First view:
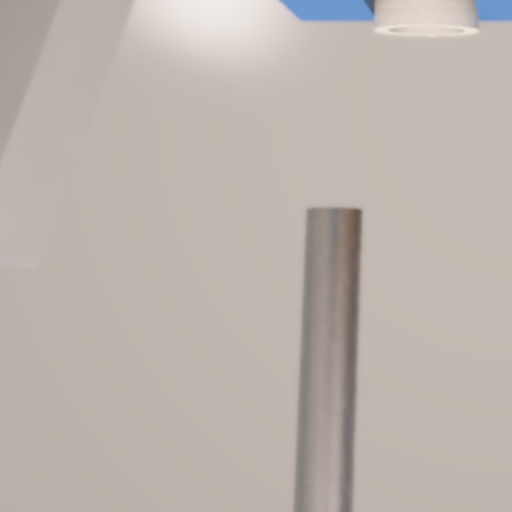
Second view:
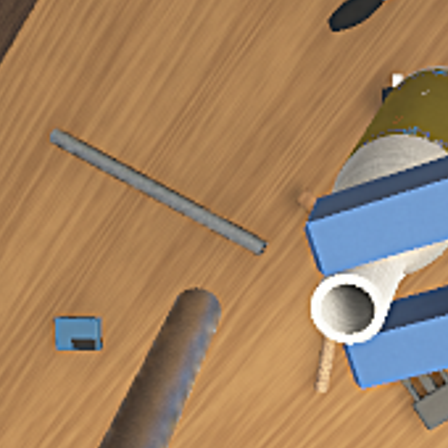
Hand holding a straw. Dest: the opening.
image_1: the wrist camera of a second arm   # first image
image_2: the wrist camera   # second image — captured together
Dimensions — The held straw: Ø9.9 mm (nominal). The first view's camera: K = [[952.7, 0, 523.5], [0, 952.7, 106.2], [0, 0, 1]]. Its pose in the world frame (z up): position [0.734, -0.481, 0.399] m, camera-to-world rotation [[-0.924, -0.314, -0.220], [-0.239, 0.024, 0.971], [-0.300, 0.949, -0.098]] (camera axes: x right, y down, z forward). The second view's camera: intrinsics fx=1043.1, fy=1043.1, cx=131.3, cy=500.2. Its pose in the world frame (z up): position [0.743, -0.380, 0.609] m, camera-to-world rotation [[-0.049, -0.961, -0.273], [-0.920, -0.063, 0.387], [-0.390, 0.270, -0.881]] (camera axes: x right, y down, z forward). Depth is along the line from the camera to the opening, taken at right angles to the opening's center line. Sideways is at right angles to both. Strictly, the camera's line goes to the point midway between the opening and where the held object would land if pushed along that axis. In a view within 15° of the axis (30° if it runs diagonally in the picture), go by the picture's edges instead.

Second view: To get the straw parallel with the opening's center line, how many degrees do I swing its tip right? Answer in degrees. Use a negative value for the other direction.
5
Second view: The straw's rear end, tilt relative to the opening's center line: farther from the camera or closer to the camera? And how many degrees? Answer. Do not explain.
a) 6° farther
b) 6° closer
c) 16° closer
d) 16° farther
b
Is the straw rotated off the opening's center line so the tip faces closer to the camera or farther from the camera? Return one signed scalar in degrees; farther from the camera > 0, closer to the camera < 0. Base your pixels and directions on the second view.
6
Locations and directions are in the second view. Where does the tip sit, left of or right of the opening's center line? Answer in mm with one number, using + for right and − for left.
-27.0
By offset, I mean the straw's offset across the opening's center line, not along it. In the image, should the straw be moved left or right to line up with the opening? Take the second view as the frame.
Right
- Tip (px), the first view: [334, 209]
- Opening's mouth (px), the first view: [426, 30]
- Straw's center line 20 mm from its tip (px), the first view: [330, 324]
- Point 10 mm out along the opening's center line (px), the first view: [426, 94]
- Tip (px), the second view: [197, 311]
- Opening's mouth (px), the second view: [347, 309]
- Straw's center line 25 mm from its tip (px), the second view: [173, 363]
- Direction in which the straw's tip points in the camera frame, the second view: [0.23, -0.52, 0.82]
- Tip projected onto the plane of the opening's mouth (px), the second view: [237, 256]
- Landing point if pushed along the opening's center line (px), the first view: [335, 43]
